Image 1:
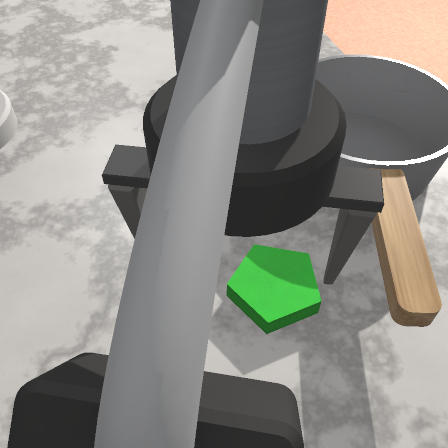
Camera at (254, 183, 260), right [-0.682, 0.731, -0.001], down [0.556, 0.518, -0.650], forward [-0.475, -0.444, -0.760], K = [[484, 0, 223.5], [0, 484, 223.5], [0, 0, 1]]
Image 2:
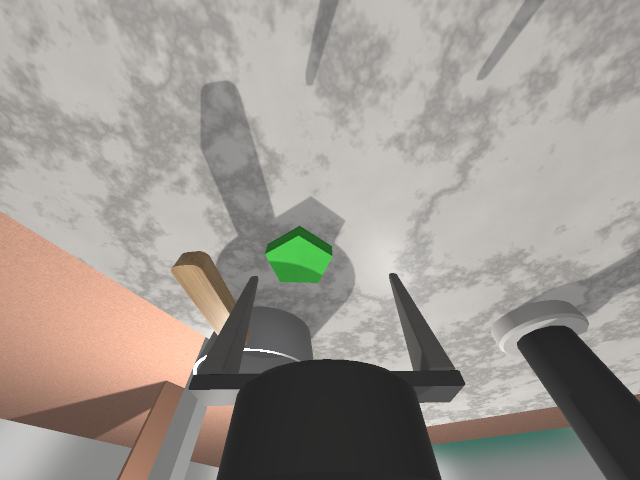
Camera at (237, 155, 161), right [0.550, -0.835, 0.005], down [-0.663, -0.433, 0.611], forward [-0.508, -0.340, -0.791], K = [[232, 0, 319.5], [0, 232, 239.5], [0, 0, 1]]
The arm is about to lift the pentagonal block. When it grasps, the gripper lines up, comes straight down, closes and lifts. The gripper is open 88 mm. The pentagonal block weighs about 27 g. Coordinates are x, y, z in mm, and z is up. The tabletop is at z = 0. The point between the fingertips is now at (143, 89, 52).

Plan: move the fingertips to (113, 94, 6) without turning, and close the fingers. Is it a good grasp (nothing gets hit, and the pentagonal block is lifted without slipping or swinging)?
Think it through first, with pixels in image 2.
Open fingertips: (250, 256) and (349, 254)
Their height above the table: 6 mm
Way in: clear.
The fingers overlap it by 8 mm from their tips.
Width at the pads: 53 mm
Once gripped, the pads press on it about 20° from head-on.
Weight: about 27 g
Center of mass: (299, 258), 2 mm horizontally from the middle of where it's gripped
The pads can hold that.
Answer: Yes.

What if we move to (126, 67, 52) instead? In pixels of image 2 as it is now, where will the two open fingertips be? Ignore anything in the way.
(276, 302) and (395, 299)

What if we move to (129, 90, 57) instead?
(246, 294) and (375, 292)

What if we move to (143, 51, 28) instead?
(307, 273) and (416, 271)

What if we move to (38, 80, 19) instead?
(230, 316) and (316, 314)

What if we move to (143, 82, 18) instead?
(275, 249) and (385, 247)

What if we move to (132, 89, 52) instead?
(252, 286) and (378, 284)

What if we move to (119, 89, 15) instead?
(255, 261) and (359, 259)
